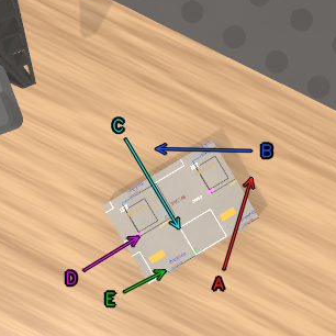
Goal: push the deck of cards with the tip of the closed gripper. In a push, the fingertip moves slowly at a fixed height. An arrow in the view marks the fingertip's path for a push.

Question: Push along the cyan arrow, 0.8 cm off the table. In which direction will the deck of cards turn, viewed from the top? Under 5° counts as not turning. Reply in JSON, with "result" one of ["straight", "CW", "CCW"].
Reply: {"result": "CCW"}
